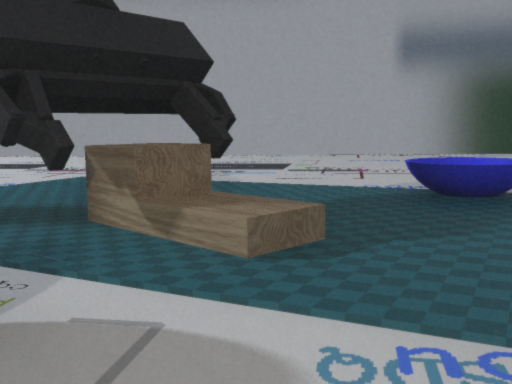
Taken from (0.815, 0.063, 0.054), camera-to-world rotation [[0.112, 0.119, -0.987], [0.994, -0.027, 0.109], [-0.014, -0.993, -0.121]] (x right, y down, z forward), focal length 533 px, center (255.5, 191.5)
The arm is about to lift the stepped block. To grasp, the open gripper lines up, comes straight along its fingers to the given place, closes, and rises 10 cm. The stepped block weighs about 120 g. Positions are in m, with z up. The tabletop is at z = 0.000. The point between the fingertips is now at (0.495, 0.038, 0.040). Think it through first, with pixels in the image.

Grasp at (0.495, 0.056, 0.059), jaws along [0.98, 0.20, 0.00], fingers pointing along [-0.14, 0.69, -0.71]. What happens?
Open fingertips: (170, 120) and (203, 117)
Their height above the table: 0.059 m
Way in: clear.
Between the pads: nothing. They close 0.013 m to the side of it.
Answer: The fingers miss it, and close on air.
